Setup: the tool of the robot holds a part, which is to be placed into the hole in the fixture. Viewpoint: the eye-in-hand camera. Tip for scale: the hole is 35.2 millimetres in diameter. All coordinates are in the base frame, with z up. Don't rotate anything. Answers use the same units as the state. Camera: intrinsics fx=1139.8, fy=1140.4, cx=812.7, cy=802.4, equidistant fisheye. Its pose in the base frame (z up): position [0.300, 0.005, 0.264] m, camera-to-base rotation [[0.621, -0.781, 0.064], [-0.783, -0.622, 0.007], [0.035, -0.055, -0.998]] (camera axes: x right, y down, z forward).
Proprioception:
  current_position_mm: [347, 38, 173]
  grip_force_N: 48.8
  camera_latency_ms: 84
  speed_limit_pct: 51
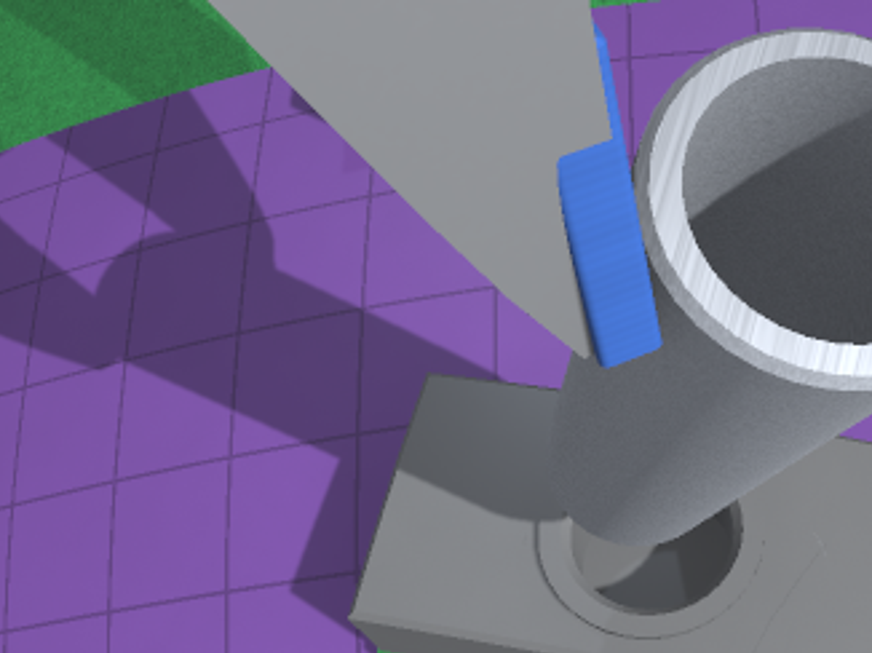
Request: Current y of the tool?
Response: 38 mm
